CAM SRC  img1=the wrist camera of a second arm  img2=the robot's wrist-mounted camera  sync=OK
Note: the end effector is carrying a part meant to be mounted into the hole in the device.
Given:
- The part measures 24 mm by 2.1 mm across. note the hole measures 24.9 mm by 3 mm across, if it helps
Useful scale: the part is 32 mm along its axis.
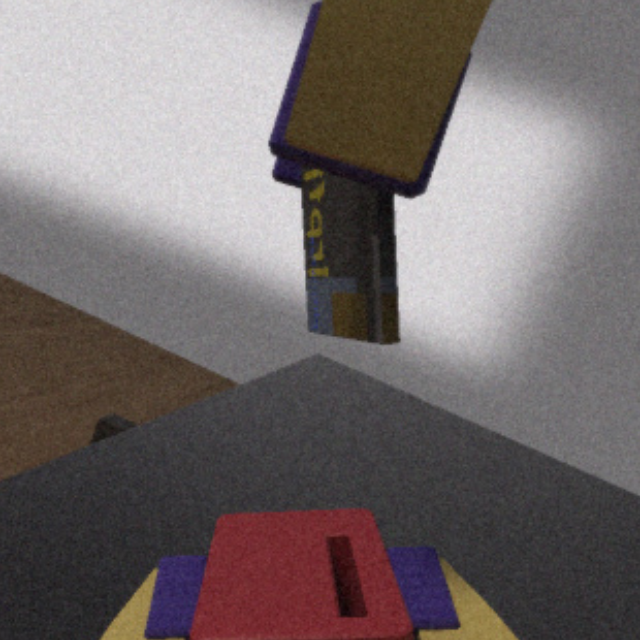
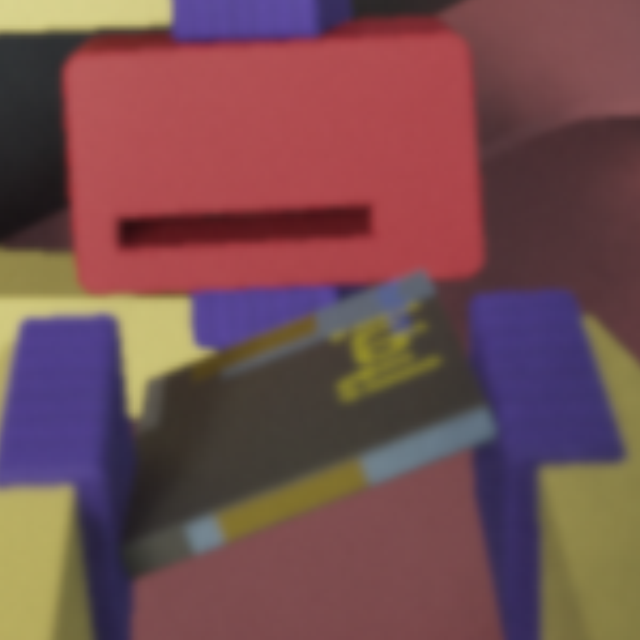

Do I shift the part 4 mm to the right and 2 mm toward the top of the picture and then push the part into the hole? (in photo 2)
Not yet. That move goes the wrong way. Twist the part 18 degrees clockwise, as seen from its tail end. Move the part 4 mm to the left and 2 mm toward the top of the picture. Then push it straight in.
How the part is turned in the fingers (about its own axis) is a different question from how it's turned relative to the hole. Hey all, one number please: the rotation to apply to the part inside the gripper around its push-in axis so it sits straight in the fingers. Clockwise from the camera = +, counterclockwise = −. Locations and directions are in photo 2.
18°
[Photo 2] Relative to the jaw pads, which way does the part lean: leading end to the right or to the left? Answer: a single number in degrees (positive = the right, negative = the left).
-1
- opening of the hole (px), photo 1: [345, 569]
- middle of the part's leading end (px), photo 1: [348, 337]
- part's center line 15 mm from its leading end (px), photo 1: [343, 218]
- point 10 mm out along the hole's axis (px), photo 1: [341, 491]
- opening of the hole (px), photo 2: [244, 228]
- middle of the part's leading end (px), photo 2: [289, 335]
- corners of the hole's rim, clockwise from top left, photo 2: [116, 219], [370, 206], [372, 237], [118, 250]
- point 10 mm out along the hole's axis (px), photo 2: [242, 253]
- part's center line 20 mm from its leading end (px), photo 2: [300, 423]
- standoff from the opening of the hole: 29 mm
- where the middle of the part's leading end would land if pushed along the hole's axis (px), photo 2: [284, 247]
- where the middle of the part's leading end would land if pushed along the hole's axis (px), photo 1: [358, 556]
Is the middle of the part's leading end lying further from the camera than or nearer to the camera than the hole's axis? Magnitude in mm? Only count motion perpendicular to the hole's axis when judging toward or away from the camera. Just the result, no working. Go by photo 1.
4 mm further
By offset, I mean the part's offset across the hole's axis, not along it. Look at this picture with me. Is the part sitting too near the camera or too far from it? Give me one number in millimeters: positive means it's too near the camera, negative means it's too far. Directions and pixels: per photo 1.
-4 mm
